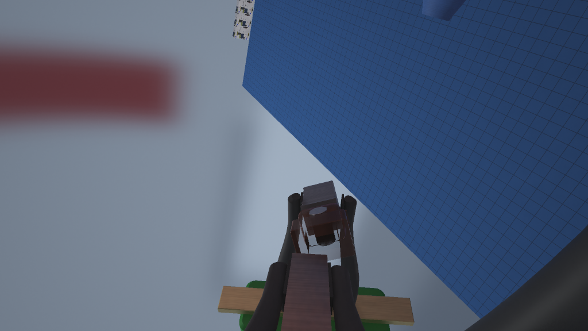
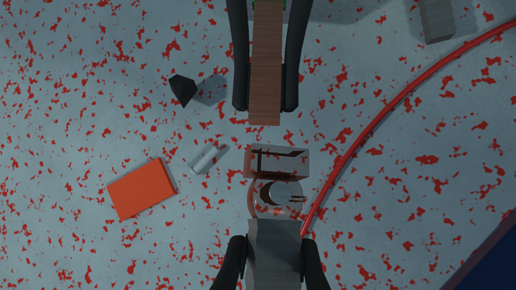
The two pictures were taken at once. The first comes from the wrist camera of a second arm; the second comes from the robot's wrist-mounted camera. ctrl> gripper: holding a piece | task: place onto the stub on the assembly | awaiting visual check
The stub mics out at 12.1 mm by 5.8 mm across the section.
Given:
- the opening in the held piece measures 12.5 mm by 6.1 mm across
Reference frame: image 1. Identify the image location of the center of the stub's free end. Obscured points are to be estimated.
(309, 261)
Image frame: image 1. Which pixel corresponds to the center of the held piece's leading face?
(322, 243)
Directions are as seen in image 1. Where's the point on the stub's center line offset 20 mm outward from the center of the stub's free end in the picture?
(310, 236)
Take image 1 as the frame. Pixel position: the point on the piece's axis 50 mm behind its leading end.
(321, 199)
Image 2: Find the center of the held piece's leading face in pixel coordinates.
(275, 150)
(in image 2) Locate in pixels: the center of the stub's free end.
(264, 123)
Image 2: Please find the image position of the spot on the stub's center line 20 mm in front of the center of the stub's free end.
(262, 174)
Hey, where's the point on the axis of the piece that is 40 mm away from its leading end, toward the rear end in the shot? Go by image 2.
(272, 260)
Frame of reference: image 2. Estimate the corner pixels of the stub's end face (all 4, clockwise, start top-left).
(247, 120), (280, 120), (279, 125), (249, 125)
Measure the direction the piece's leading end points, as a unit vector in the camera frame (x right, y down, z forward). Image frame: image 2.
[0.04, -0.97, 0.25]
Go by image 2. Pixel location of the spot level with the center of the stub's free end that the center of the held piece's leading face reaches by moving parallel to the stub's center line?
(276, 125)
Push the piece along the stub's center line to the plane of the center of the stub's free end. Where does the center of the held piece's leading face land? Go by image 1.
(323, 256)
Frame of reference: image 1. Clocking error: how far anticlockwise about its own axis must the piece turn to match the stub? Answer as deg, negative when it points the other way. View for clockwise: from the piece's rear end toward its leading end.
17
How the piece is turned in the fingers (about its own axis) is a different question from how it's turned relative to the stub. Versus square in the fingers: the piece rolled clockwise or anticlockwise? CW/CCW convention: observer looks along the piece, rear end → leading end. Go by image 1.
Clockwise
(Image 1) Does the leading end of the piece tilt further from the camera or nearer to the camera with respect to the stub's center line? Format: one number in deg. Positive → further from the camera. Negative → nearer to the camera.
0
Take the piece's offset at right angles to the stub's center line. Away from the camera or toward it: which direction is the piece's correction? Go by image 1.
Away from the camera.
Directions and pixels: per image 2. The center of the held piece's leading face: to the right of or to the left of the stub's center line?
Right
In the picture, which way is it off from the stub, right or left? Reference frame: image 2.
right
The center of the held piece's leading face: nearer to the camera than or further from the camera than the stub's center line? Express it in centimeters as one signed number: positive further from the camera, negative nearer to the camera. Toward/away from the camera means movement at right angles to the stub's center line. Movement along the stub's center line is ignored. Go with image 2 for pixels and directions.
0.19
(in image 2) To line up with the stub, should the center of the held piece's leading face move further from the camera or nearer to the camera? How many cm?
Nearer, 0.19 cm
